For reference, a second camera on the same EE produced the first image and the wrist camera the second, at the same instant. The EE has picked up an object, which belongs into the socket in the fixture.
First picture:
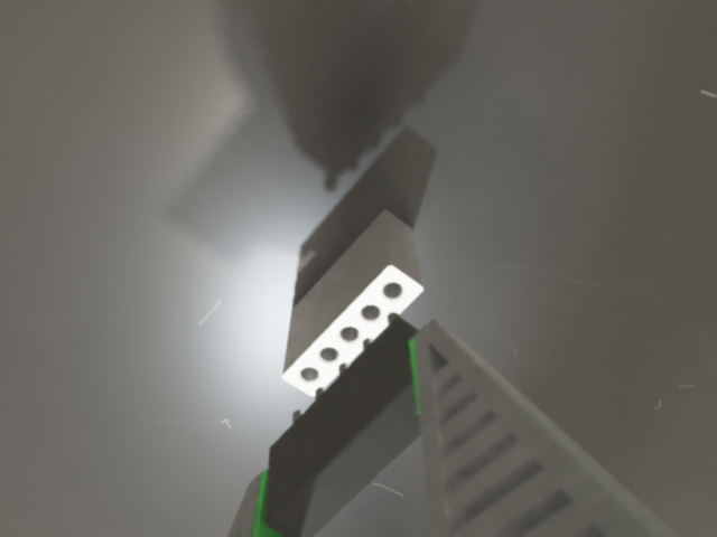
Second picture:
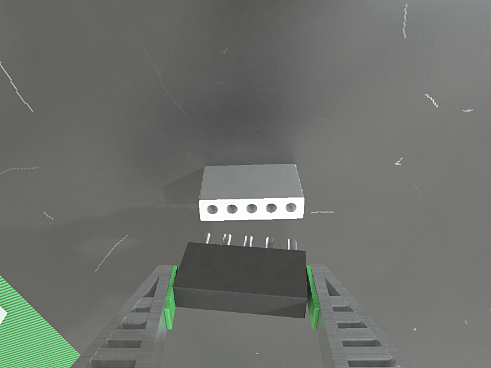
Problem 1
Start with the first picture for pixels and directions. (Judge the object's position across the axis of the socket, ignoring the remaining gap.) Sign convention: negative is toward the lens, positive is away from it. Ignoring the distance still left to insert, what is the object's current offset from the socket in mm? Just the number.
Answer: -2.7
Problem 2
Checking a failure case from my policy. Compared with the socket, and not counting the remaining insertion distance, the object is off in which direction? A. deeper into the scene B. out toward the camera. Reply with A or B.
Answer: B
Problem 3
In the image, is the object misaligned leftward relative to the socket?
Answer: Yes
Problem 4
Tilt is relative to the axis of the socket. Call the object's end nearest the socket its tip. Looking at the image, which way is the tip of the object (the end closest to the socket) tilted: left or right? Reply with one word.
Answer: left
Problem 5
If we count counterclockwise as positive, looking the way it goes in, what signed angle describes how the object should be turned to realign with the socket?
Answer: 1.6°
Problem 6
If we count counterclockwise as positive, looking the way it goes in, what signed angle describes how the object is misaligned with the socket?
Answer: -1.6°
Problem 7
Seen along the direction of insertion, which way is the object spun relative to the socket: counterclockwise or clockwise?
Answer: It's spun clockwise.
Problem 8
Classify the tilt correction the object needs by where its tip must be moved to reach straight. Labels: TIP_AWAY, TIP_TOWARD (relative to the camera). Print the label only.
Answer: TIP_TOWARD
